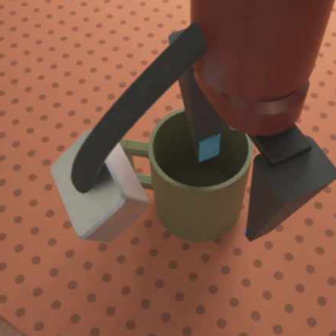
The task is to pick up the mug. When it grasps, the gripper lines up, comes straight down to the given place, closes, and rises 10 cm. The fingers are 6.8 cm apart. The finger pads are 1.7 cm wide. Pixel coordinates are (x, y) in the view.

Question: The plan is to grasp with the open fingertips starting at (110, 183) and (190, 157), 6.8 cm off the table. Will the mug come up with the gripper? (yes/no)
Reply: yes
